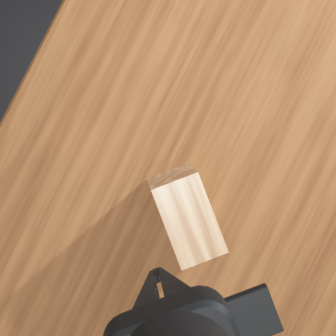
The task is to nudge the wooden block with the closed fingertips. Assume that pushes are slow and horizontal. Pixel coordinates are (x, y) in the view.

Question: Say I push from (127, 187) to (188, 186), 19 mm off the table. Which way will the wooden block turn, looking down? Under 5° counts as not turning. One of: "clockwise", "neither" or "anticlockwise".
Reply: clockwise
